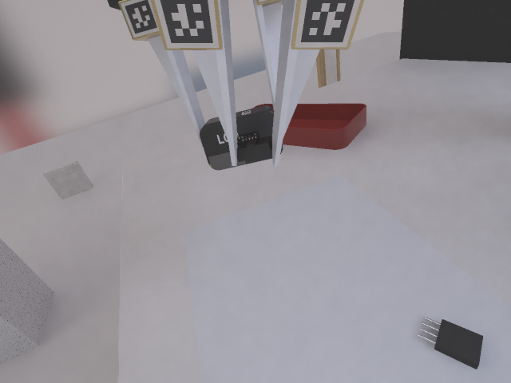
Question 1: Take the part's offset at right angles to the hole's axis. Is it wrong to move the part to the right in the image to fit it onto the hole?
Yes
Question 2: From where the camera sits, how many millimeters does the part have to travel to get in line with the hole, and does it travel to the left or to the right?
7 mm, to the left
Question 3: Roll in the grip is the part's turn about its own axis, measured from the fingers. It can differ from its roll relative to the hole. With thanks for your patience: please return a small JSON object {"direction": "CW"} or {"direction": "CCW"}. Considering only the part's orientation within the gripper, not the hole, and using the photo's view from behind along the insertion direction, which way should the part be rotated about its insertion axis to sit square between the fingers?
{"direction": "CW"}
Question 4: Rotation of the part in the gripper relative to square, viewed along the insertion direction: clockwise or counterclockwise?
Counterclockwise
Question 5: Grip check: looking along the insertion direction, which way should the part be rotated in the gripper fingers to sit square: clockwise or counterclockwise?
Clockwise
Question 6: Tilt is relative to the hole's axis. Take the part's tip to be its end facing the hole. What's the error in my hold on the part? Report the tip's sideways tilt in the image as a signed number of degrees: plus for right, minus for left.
12°
